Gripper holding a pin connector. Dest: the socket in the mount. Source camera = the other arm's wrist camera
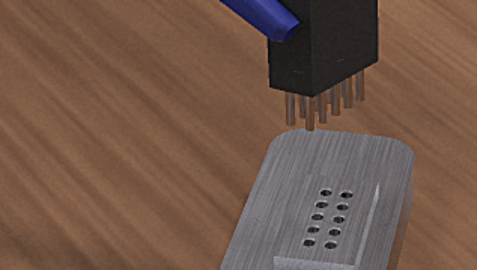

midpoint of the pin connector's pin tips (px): (326, 112)
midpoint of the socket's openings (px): (328, 217)
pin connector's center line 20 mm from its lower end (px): (323, 24)
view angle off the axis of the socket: 54°
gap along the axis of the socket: 28.8 mm
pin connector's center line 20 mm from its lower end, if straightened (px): (325, 31)
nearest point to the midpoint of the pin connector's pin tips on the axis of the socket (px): (326, 112)
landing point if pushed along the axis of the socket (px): (327, 216)
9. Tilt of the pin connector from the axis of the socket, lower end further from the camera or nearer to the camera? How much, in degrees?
nearer, 10°
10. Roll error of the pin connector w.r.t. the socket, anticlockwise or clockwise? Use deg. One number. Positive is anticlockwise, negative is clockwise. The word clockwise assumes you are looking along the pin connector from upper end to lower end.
-22
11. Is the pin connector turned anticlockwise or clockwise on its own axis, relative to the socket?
clockwise
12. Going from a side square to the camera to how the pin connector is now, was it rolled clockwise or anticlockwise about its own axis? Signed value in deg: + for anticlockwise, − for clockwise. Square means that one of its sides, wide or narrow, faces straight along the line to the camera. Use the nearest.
-34
